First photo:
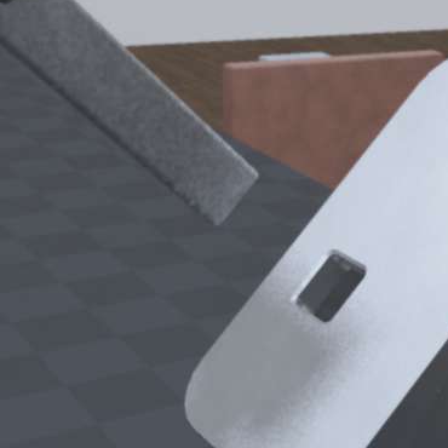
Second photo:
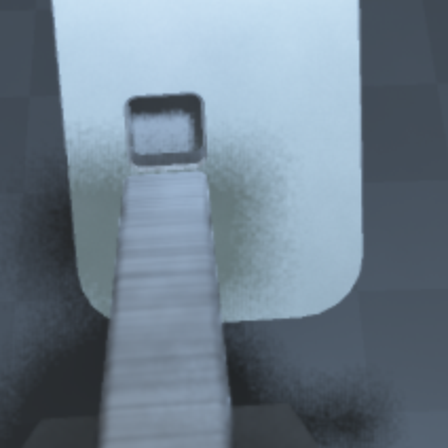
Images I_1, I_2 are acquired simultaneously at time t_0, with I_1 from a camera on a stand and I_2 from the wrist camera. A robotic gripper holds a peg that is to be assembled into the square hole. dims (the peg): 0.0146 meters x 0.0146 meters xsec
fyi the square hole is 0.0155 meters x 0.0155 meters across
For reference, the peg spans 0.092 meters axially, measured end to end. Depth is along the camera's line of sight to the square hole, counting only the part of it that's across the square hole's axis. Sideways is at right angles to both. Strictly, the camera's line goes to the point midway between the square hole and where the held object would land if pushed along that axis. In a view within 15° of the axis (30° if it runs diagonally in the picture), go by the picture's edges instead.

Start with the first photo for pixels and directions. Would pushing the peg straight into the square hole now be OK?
Yes. It's lined up and straight, so slide it straight in.
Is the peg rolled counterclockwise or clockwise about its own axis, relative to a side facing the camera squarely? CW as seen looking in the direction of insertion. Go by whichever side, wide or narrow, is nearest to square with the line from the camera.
Counterclockwise
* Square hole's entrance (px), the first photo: (328, 285)
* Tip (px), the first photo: (222, 191)
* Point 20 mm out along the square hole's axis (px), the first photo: (276, 239)
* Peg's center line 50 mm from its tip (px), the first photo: (44, 32)
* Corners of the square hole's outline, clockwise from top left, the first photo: (330, 249), (367, 270), (326, 323), (291, 300)
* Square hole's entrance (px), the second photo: (165, 132)
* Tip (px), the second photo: (167, 212)
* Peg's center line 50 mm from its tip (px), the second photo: (168, 386)
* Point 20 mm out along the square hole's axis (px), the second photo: (165, 169)
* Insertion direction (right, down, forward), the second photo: [-0.03, -0.24, 0.97]
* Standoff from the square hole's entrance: 38.7 mm
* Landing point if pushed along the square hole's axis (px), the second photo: (167, 133)
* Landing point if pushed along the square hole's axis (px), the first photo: (328, 286)
